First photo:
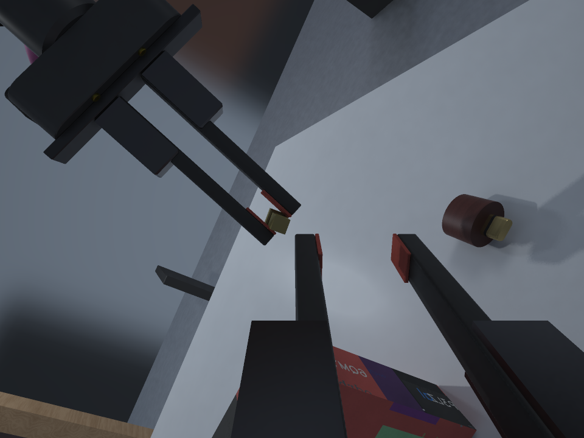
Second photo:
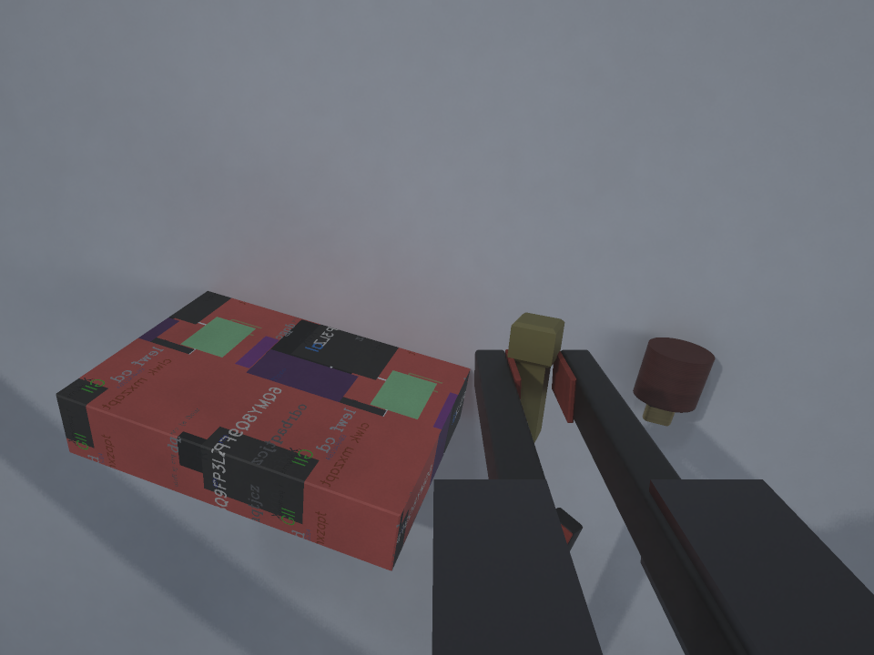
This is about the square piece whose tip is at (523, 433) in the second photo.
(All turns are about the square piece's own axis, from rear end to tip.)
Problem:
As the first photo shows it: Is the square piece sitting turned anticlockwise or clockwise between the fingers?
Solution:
Anticlockwise
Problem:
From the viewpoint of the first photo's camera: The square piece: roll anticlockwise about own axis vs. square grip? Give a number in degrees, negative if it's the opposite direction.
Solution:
22.1
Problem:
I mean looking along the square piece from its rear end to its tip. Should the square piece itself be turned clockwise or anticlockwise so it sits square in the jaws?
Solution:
Anticlockwise
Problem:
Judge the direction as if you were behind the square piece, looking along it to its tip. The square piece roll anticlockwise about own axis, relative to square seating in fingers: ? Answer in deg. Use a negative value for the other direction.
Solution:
-22.1
